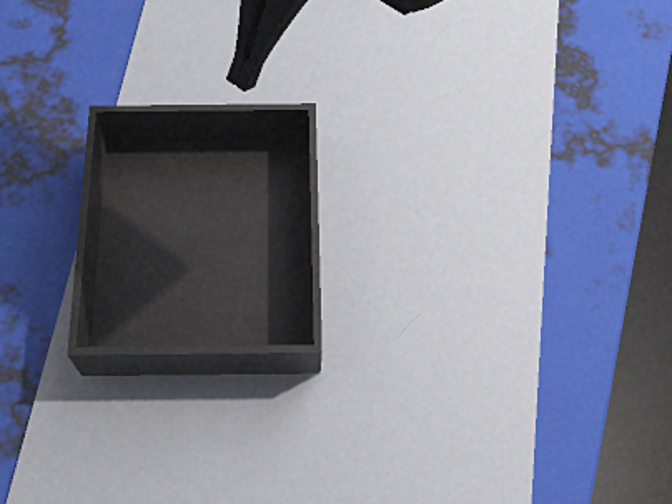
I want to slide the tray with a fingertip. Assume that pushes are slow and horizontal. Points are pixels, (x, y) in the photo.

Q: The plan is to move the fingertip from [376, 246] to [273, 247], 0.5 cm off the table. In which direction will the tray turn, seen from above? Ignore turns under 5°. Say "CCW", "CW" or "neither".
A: neither
